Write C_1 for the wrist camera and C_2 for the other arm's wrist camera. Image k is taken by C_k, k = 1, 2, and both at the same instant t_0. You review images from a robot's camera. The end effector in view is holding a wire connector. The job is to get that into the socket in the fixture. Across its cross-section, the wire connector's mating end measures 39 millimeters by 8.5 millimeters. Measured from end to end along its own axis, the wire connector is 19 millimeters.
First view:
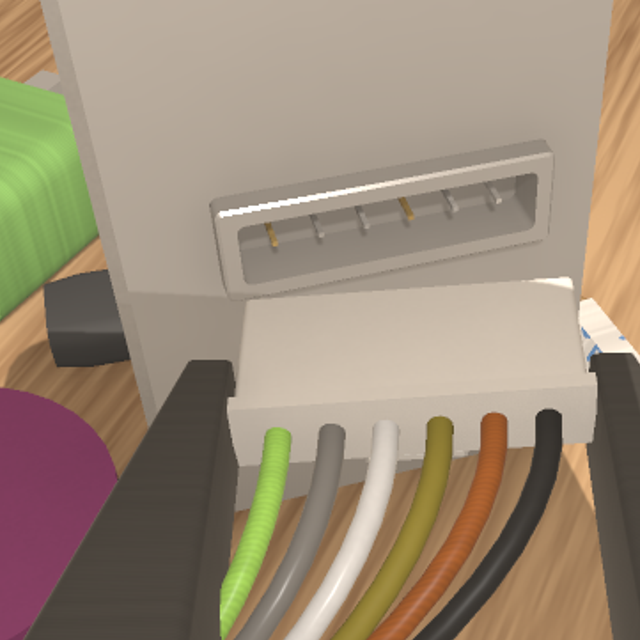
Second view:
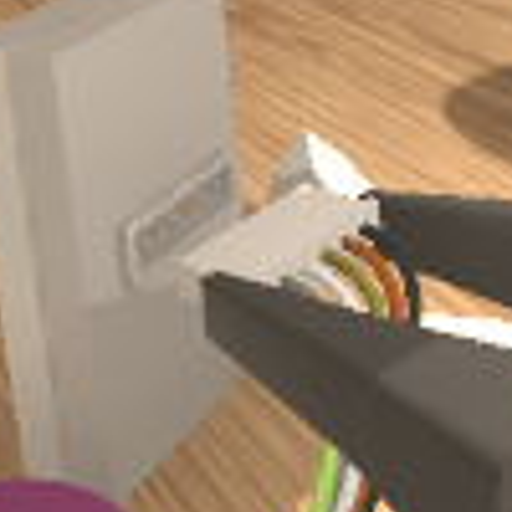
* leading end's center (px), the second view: [245, 238]
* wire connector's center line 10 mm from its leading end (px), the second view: [281, 250]
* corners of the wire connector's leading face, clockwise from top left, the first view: [244, 298], [572, 275], [571, 329], [257, 351]
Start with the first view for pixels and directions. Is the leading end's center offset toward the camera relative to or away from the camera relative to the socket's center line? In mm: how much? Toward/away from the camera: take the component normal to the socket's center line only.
1 mm away
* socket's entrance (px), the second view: [187, 217]
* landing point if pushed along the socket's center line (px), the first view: [377, 245]
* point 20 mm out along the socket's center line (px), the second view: [272, 227]
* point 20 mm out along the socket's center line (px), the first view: [441, 325]
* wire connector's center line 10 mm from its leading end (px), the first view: [412, 371]
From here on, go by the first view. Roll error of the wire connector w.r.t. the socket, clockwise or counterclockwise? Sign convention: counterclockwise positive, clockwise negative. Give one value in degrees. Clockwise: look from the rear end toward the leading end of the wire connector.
4
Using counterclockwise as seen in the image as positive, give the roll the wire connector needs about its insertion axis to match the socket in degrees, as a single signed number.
-4
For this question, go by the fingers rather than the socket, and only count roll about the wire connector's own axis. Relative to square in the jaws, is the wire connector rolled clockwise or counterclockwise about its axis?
counterclockwise
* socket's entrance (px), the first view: [392, 228]
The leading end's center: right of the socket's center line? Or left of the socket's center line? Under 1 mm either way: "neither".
left
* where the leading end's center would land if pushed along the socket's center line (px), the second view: [183, 230]
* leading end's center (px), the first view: [410, 314]
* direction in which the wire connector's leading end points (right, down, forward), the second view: [-0.72, -0.15, 0.68]
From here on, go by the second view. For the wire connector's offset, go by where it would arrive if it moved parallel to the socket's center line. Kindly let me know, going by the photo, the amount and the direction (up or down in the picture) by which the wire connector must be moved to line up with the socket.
Up, 3 mm
